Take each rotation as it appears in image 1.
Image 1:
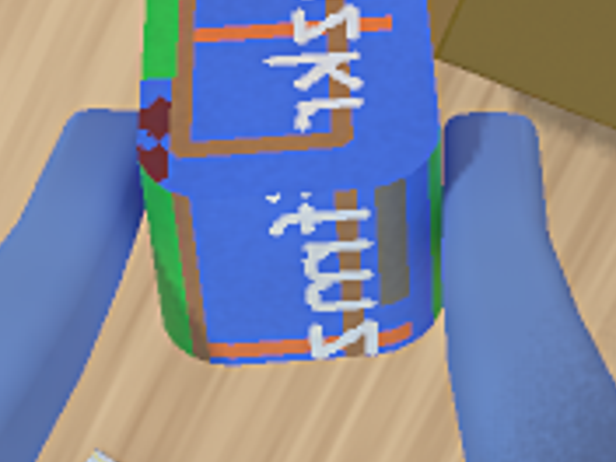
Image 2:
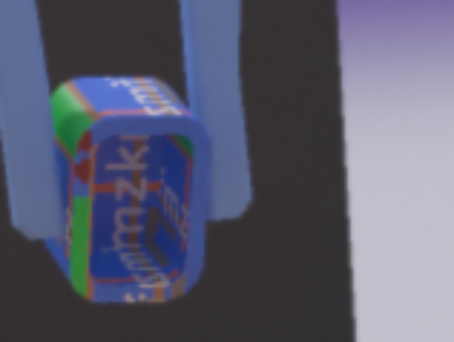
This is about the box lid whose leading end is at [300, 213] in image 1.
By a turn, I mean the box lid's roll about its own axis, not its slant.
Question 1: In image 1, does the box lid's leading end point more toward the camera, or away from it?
away

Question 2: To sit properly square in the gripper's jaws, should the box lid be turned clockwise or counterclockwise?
clockwise
